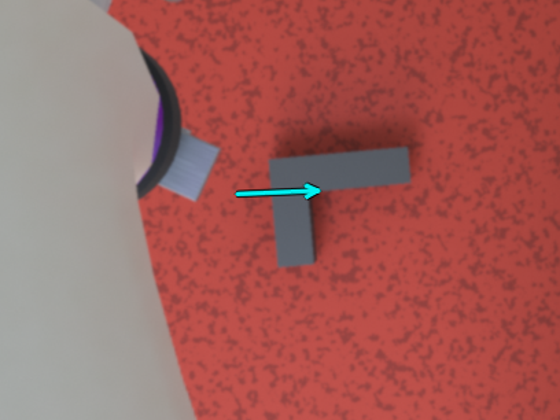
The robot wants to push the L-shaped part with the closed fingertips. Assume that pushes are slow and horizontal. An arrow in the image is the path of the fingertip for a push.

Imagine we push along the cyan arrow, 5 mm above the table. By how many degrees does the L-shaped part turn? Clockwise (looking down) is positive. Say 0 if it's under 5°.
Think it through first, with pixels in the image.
The push goes from [237, 194] to [317, 190].
In the image, it goes mostly right.
The center of mass is at [325, 190].
The push's line passes through the center of mass.
Pushing right, through the center of mass, slides it with almost no turn.
Answer: 0
